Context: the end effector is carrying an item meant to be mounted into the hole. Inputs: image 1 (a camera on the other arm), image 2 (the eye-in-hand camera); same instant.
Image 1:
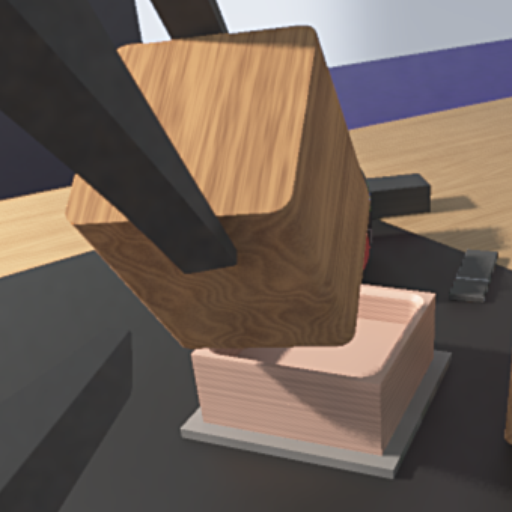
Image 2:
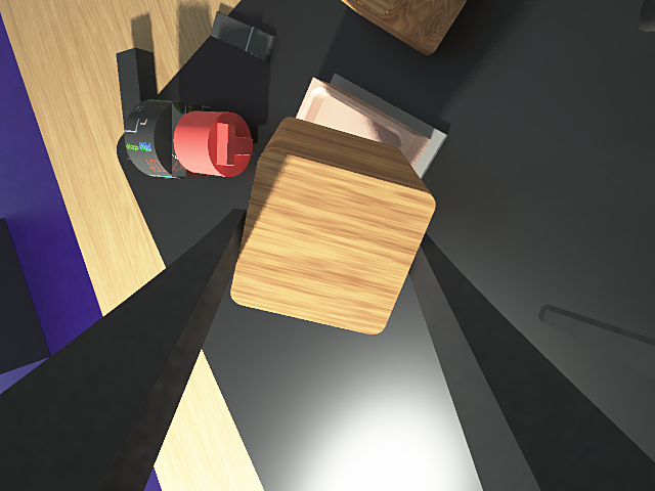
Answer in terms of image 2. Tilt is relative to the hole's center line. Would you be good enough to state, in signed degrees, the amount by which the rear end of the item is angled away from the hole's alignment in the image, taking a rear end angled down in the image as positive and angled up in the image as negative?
+16°
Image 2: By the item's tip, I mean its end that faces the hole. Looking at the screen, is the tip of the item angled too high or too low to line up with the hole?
Too high
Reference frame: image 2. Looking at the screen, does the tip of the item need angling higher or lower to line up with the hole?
Lower
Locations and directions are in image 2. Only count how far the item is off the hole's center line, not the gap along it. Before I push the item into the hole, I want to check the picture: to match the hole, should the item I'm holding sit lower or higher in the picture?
higher
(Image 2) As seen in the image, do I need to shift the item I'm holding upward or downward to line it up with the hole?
upward
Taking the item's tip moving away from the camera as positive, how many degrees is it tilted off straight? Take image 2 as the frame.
30°
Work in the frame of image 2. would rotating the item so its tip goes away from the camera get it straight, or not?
no
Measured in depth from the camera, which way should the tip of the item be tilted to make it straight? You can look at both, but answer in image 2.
Toward the camera
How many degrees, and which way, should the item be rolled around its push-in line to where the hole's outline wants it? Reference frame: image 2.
10° clockwise.
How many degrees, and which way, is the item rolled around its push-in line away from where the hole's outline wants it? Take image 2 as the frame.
10° counterclockwise.
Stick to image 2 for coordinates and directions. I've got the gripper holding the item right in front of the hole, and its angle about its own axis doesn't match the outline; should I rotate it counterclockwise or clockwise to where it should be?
Rotate it 10° clockwise.
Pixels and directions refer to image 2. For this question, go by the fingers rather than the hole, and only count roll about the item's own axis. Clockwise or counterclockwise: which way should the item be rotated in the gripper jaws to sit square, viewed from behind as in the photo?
Counterclockwise
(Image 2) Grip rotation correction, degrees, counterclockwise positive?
+9°
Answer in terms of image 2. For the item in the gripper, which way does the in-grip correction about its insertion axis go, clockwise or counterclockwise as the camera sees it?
counterclockwise
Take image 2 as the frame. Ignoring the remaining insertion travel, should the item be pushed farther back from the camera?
Yes.
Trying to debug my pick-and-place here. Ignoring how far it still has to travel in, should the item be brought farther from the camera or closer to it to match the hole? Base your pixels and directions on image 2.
Farther
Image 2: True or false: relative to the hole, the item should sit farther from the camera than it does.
True
